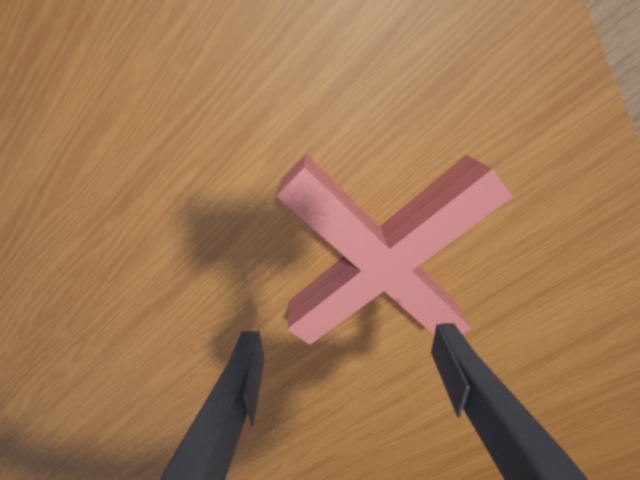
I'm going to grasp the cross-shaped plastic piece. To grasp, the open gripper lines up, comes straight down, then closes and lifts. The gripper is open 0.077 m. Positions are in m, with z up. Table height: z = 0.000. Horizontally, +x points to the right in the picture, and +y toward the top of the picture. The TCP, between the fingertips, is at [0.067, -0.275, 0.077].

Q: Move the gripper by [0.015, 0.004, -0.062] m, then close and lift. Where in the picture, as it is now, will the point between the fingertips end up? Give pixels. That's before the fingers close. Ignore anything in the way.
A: [361, 260]

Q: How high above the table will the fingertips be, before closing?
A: 0.015 m

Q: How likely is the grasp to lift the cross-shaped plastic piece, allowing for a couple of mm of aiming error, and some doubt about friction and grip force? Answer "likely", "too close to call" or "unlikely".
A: too close to call
